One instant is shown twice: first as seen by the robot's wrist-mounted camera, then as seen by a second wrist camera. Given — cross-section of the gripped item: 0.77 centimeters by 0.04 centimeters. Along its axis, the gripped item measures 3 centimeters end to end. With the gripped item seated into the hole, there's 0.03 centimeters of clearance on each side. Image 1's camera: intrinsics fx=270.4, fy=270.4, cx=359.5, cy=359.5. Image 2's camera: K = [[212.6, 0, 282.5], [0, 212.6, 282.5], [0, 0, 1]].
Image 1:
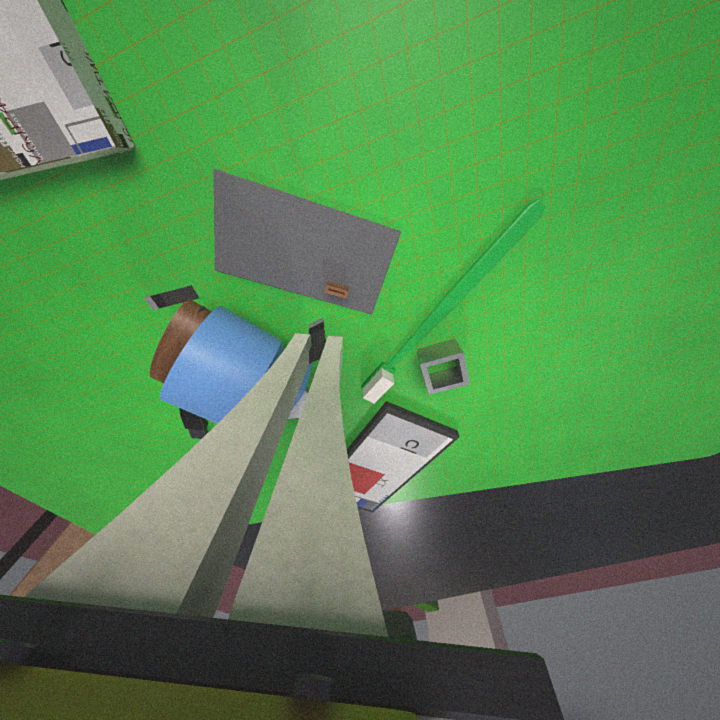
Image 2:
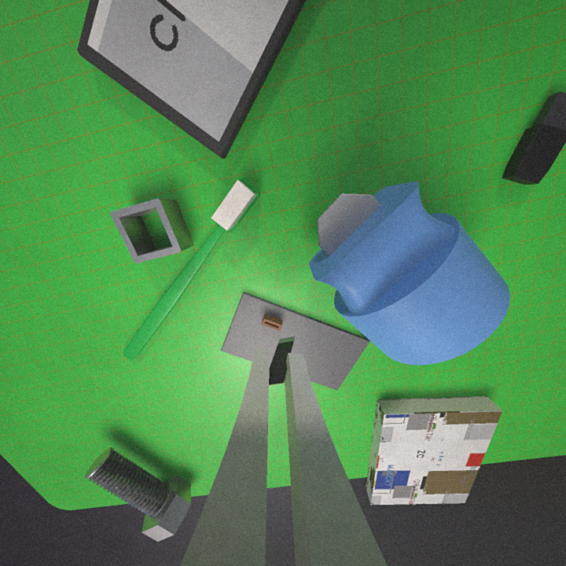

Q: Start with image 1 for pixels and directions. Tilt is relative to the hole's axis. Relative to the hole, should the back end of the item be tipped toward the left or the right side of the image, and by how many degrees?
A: Toward the left side, 10 degrees
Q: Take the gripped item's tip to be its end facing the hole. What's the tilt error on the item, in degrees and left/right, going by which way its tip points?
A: 10° left
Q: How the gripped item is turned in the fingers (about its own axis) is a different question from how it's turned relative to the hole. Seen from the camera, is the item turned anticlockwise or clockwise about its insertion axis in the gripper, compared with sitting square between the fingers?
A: Anticlockwise
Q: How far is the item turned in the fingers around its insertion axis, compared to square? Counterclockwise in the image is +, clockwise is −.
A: 26°
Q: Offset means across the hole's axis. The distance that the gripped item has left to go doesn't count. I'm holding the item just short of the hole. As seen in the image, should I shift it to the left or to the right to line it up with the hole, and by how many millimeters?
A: To the right, 5.7 mm
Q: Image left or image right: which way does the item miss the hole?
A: Image left
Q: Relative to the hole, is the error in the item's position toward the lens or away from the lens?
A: Away from the lens
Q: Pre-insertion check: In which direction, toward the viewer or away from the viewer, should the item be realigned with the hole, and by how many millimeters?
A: Toward the viewer, 8.5 mm
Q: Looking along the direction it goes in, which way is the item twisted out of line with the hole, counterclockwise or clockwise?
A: It's twisted 41° counterclockwise out of line.
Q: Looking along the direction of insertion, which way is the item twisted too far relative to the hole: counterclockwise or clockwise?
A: counterclockwise
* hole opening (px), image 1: x=336, y=291
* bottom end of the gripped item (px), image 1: x=315, y=321
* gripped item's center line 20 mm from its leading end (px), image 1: x=317, y=344
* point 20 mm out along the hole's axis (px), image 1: x=332, y=308
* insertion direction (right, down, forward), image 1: [0.01, -0.57, 0.82]
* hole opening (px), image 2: x=271, y=324
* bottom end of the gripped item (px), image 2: x=287, y=338
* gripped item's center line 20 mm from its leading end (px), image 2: x=279, y=365
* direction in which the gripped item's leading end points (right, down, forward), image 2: [0.18, -0.29, 0.94]
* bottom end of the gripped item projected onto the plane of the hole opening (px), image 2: x=286, y=316
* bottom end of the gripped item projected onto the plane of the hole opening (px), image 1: x=321, y=303
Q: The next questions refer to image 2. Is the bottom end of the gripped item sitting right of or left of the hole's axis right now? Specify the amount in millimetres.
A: 8.4 mm right
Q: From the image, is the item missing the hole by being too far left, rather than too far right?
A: No
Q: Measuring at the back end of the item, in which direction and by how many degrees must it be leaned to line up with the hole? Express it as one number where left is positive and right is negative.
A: -10°
